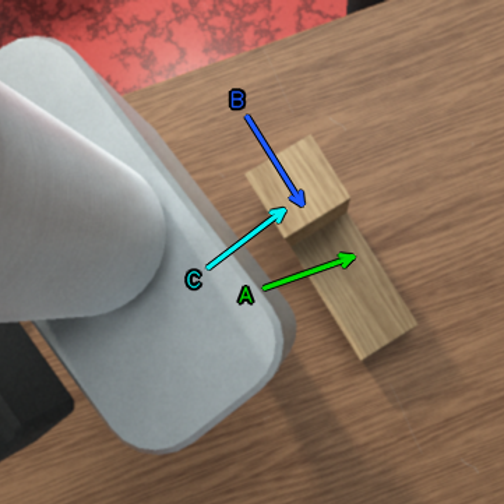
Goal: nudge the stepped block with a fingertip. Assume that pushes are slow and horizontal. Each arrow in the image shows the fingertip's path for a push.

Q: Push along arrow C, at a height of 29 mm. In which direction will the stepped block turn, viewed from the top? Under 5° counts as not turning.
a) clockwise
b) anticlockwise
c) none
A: a
